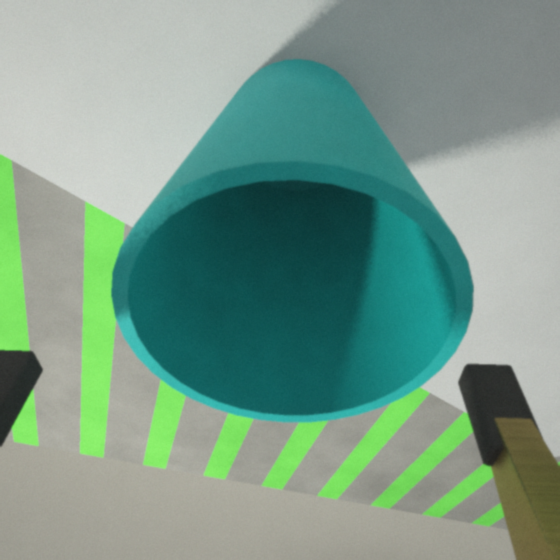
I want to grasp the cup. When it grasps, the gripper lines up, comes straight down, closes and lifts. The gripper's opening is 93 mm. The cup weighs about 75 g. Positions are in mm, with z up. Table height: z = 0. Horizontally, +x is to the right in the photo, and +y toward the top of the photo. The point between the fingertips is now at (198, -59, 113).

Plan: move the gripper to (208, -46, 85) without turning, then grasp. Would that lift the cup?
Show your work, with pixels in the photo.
Open fingertips: (107, 241) and (483, 249)
Their height above the table: 85 mm
Way in: clear.
The fingers overlap it by 21 mm from their tips.
Width at the pads: 76 mm
Once gripped, the pads press on it about 5° from head-on.
Weight: about 75 g
Center of mass: (293, 197), 7 mm horizontally from the middle of where it's gripped
The pads can hold that.
Answer: Yes
